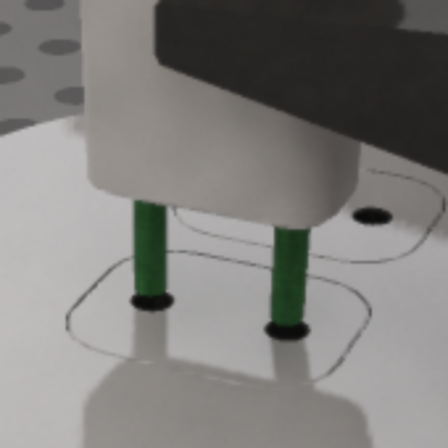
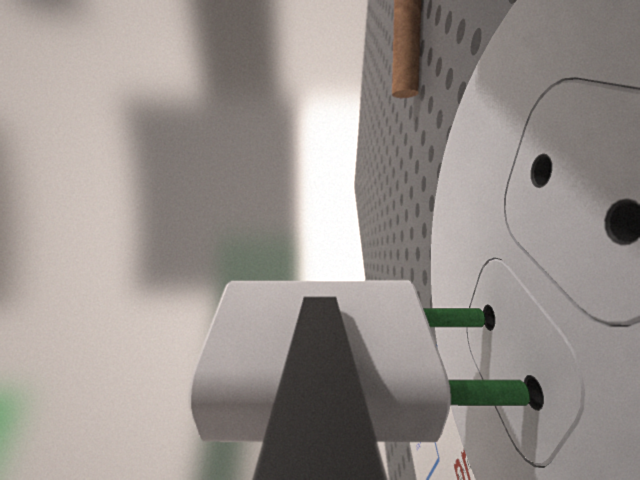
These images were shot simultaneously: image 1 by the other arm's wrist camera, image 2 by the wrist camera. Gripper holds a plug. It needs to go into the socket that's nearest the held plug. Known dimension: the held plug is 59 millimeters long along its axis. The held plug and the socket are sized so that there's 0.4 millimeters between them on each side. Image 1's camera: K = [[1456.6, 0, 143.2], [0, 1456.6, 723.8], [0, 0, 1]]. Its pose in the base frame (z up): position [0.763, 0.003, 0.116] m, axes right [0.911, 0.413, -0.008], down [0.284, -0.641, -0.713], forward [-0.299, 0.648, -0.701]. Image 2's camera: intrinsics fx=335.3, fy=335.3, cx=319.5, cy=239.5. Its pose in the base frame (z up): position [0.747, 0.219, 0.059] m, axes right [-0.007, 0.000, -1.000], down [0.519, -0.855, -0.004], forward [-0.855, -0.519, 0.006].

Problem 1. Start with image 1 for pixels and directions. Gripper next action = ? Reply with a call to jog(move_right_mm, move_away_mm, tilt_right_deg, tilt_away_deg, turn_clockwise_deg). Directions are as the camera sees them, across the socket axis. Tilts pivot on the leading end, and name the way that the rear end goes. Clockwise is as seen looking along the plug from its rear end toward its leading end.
jog(0.2, 0.2, 0, 0, 0)
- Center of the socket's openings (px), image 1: (218, 314)
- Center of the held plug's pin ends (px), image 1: (217, 305)
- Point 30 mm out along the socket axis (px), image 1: (226, 79)
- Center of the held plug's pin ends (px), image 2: (500, 350)
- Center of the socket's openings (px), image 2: (508, 350)
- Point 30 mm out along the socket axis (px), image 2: (362, 349)
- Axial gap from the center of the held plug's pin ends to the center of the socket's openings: 1.4 mm
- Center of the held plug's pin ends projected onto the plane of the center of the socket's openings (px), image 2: (507, 350)
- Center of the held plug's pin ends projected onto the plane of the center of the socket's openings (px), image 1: (217, 315)
